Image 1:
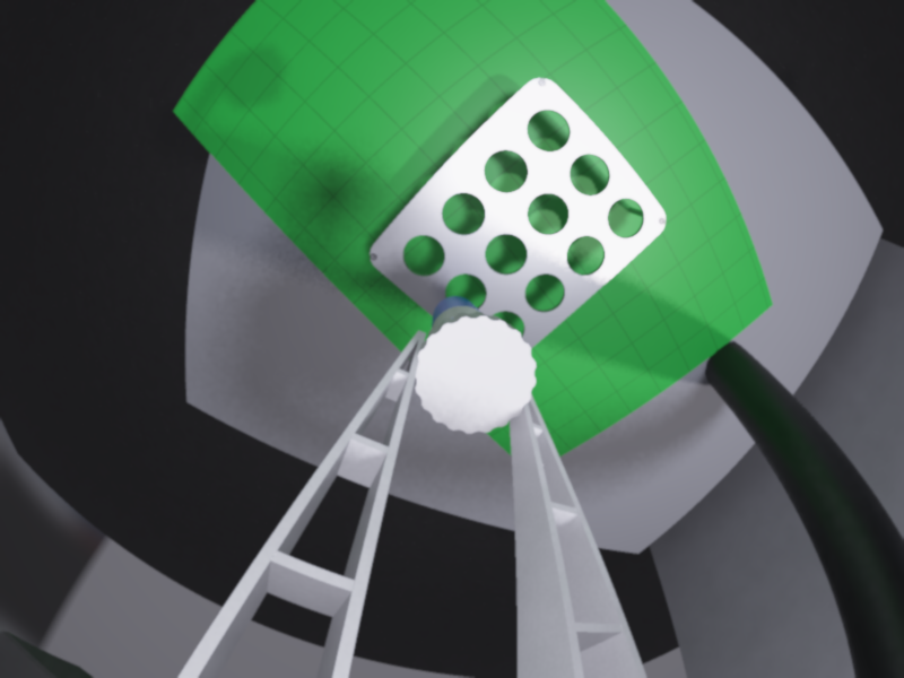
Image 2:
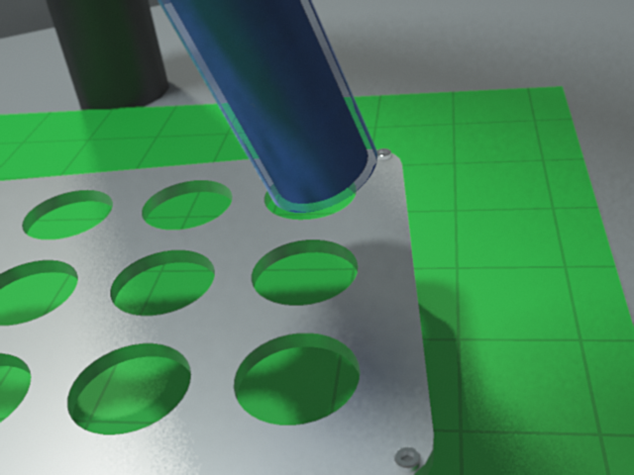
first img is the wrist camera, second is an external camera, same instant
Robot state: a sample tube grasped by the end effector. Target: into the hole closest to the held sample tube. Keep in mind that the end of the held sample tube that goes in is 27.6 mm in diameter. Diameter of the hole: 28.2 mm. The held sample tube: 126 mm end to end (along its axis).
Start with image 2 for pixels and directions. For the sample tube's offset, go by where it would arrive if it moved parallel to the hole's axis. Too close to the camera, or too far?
Too close.
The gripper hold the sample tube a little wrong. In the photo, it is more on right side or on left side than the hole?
Right side
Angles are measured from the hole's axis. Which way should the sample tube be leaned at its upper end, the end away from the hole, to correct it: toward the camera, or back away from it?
Back away from it
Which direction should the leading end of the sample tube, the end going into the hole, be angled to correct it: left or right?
left
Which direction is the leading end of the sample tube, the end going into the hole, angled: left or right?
right
